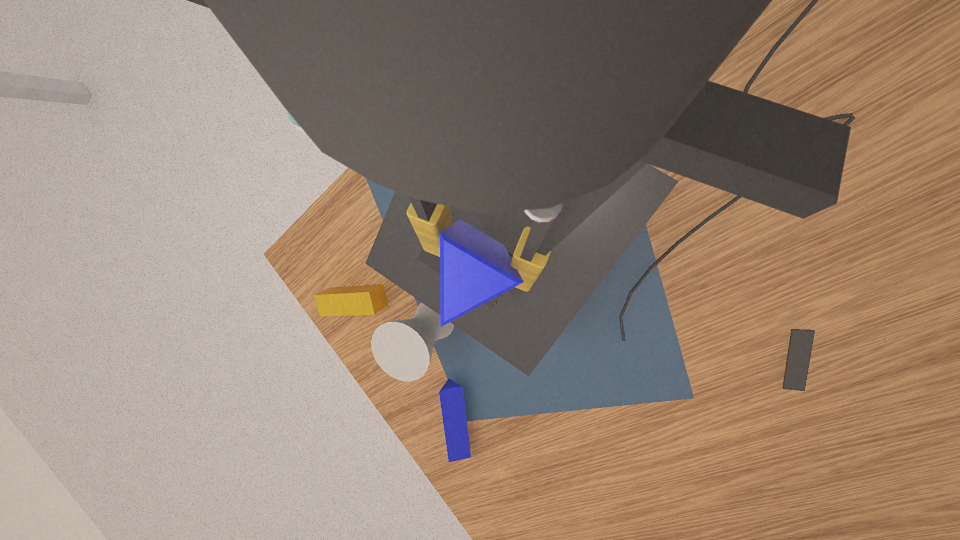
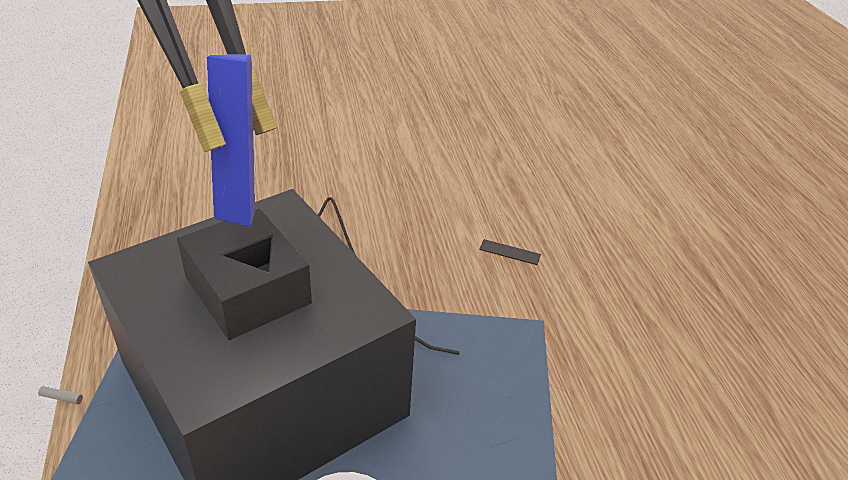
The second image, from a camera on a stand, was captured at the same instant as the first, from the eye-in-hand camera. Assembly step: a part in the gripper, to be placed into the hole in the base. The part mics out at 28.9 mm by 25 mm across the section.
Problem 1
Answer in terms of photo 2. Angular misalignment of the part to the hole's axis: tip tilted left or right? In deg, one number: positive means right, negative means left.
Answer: -6
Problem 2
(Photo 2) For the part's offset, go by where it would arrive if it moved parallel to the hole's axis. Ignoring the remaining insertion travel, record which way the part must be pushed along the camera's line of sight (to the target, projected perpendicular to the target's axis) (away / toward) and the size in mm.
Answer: Toward, 10.2 mm
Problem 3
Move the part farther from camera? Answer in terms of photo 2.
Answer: No
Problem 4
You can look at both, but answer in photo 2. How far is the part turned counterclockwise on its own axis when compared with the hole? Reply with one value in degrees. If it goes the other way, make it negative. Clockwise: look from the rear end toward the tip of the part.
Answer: 0
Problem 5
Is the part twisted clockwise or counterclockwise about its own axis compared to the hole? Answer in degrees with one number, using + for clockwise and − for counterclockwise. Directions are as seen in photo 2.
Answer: 0
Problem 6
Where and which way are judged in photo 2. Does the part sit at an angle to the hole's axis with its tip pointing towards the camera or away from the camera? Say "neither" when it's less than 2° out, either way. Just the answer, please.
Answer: towards
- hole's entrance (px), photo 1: (480, 253)
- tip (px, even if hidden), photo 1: (475, 244)
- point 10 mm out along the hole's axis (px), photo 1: (475, 257)
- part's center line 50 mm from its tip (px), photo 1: (472, 256)
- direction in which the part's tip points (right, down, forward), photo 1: [0.01, -0.17, 0.98]
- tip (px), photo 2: (240, 219)
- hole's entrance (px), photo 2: (254, 253)
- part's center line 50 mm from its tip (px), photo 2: (237, 145)
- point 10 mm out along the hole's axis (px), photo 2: (252, 242)
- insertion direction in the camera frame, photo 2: [-0.05, 0.76, 0.65]
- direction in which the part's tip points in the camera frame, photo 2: [-0.06, 0.93, 0.35]
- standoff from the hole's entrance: 21.8 mm
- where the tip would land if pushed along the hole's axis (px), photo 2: (243, 244)
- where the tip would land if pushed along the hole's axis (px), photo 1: (486, 236)
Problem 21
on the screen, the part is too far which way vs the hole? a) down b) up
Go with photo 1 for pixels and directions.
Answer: b
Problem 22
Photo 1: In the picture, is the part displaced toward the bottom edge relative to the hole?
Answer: No
